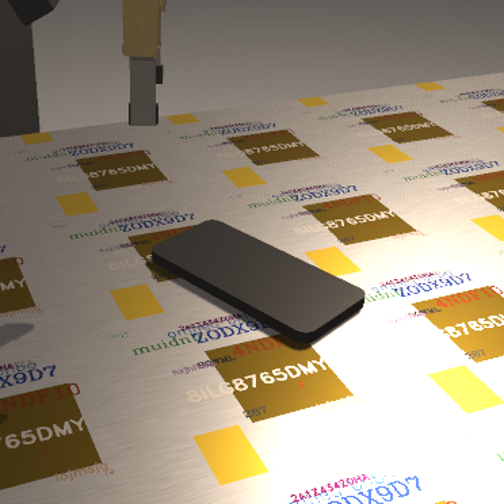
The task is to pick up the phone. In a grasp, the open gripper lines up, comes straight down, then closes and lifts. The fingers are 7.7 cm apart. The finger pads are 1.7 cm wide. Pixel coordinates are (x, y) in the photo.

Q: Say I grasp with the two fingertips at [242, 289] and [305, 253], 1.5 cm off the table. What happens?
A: The fingers miss it, and close on air.
